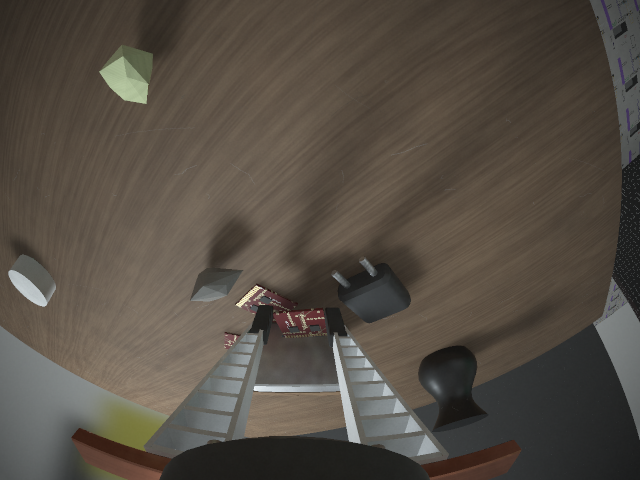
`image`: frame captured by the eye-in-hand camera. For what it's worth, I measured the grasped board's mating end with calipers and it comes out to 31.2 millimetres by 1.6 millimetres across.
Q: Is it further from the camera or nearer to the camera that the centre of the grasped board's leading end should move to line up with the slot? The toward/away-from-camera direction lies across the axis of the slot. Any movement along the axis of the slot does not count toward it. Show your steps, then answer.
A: Leading end at (307, 336), slot at (302, 335)
Gap along the axis ≈ 13.8 mm
Pushed straight in, it lands at (308, 344)
Its miss has a component of 9.7 px nearer to the camera
Scale that way ≈ 1.15 px/mm
Offset = 9.7 / 1.15 = 8.4 mm
Answer: further
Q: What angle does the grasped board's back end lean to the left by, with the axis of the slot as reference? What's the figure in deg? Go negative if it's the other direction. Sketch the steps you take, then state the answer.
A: Leading end at (307, 336)
30 mm back along its center line: (298, 314)
If it were straight, that would be at (304, 312)
The difference has a component of 5.5 px to the left
At about 1.62 px/mm, that's 5.5 / 1.62 = 3.4 mm
Its back end leans asin(3.4 / 30) = 7° that way, so its leading end points to the right
Answer: 7
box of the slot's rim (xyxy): [281, 334, 323, 337]
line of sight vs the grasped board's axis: 28 degrees
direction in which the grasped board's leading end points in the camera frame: [0.13, 0.70, 0.70]
